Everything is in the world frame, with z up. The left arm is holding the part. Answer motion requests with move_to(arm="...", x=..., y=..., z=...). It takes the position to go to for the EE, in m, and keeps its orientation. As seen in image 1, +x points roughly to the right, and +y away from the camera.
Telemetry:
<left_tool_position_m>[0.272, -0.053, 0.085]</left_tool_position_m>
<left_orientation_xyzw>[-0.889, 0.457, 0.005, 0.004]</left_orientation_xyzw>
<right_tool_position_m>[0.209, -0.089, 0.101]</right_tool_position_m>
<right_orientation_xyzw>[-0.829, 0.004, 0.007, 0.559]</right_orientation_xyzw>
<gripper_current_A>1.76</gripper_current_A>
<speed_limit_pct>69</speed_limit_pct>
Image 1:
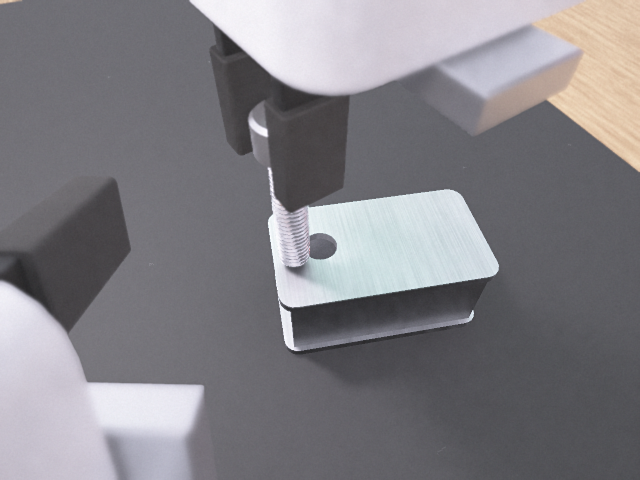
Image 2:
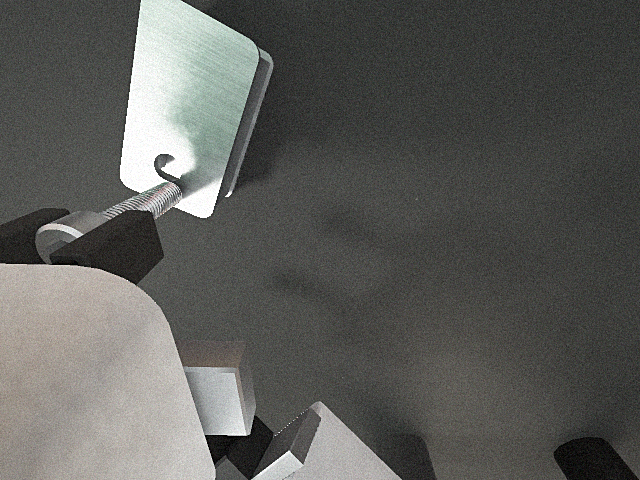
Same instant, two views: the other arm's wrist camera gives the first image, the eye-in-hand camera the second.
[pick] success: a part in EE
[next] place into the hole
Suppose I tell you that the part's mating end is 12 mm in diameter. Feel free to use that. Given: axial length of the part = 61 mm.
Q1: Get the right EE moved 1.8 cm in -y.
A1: move_to(arm="right", x=0.209, y=-0.107, z=0.101)

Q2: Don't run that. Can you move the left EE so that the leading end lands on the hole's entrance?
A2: move_to(arm="left", x=0.281, y=-0.046, z=0.082)
